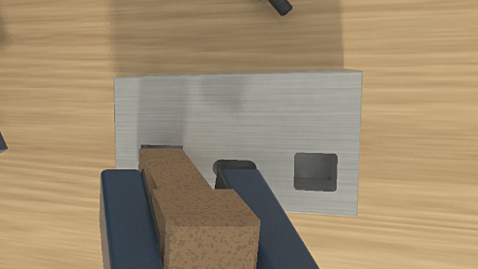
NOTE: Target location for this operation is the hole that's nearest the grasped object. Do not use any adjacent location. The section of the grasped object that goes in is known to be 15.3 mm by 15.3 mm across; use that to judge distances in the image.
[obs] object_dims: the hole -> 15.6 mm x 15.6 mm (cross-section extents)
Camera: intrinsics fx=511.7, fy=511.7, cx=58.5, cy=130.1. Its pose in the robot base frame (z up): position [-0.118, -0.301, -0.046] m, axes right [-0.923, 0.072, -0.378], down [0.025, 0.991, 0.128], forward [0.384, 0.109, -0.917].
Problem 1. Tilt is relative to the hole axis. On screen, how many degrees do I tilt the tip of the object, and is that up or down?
6°, down

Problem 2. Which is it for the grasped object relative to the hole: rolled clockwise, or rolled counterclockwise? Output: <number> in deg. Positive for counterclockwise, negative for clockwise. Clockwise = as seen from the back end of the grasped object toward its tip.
-3

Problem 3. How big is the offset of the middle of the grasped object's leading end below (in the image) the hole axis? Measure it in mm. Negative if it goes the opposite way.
0

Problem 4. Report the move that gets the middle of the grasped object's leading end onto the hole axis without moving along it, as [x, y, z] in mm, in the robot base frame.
[-0.1, 0.1, 0.0]

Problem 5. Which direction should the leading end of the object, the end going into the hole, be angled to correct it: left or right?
right

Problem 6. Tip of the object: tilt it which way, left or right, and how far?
21° to the right
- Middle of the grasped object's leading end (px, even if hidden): (159, 167)
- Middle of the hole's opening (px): (161, 165)
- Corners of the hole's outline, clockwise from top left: (140, 144), (182, 145), (183, 187), (141, 185)
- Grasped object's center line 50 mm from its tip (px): (190, 226)
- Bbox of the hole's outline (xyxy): [140, 144, 183, 187]
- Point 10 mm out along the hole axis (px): (156, 171)
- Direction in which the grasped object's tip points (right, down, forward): [0.02, -0.25, 0.97]
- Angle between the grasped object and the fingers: 14°
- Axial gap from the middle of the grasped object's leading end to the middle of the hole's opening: 4 mm
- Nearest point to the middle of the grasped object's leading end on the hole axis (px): (159, 168)
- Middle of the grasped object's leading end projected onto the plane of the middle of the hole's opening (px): (161, 165)
